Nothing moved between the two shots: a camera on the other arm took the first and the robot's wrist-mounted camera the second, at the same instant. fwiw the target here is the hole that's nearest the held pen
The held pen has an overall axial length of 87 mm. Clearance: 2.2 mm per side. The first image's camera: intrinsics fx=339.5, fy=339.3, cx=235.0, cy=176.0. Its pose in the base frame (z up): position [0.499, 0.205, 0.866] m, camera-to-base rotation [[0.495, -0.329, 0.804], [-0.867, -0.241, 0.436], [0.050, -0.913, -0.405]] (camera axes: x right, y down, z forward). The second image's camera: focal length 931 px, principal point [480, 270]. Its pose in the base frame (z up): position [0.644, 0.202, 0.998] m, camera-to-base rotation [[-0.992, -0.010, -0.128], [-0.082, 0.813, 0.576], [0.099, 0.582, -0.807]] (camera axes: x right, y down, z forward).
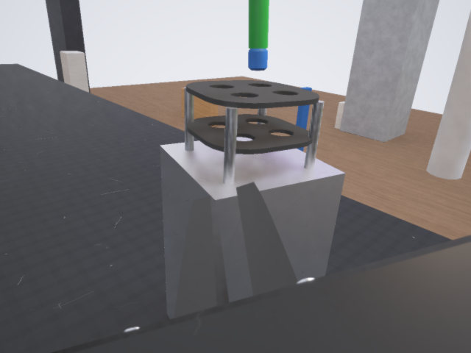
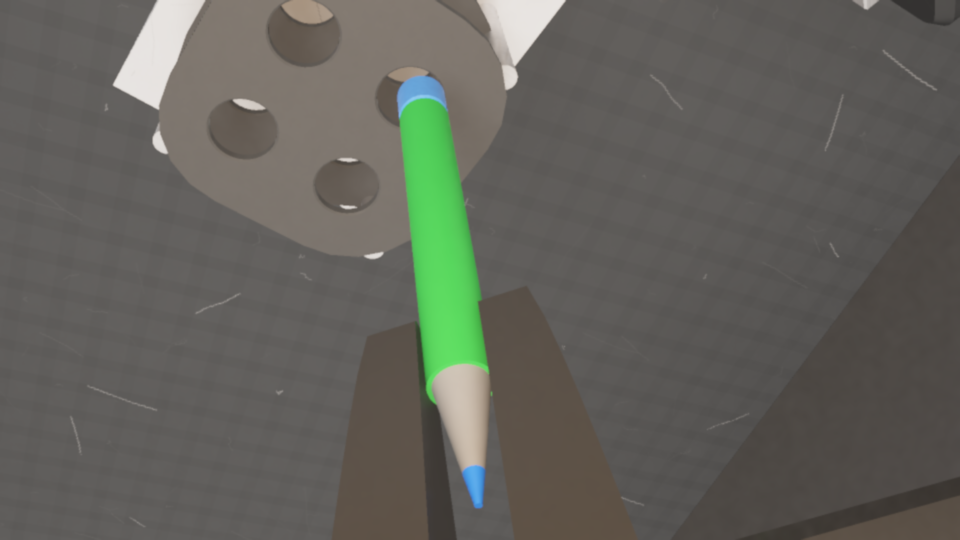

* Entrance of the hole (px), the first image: [244, 94]
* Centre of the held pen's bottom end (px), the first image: [257, 70]
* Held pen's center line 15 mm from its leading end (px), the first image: [258, 31]
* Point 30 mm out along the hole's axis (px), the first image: [248, 20]
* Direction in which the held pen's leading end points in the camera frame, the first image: [0.01, 0.92, 0.40]
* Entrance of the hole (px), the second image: [410, 99]
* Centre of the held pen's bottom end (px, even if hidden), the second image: [420, 94]
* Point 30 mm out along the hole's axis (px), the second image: [417, 180]
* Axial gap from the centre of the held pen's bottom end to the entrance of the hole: 11 mm
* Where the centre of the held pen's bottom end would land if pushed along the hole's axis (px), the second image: [417, 68]
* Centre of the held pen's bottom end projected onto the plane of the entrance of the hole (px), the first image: [255, 96]
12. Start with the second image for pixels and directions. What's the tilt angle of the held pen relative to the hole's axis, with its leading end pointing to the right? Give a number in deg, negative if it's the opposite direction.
-1
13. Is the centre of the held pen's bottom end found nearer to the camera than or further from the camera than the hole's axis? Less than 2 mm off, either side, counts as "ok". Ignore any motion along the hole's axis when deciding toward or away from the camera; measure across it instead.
Nearer
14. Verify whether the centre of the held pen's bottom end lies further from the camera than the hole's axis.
No
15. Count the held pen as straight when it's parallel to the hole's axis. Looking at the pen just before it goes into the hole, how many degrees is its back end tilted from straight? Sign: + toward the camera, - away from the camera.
-3°
